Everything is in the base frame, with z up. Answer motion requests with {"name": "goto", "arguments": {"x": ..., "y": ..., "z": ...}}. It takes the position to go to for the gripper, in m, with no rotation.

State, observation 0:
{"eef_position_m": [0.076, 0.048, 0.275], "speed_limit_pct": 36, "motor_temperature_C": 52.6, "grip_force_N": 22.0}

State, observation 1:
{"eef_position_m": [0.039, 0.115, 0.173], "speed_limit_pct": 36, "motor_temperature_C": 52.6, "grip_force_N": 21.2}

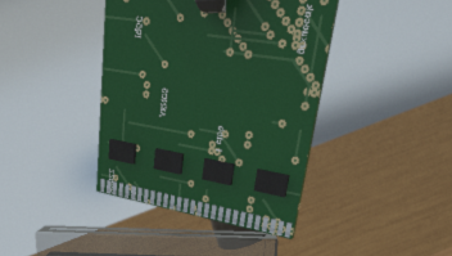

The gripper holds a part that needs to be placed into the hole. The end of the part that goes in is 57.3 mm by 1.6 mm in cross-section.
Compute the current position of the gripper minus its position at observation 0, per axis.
[-0.037, 0.067, -0.102]

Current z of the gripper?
0.173

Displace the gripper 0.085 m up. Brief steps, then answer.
Now at [0.039, 0.115, 0.173]
Move by [0.000, 0.000, 0.085]
x: 0.039 + 0.000 = 0.039
y: 0.115 + 0.000 = 0.115
z: 0.173 + 0.085 = 0.258
Answer: {"name": "goto", "arguments": {"x": 0.039, "y": 0.115, "z": 0.258}}
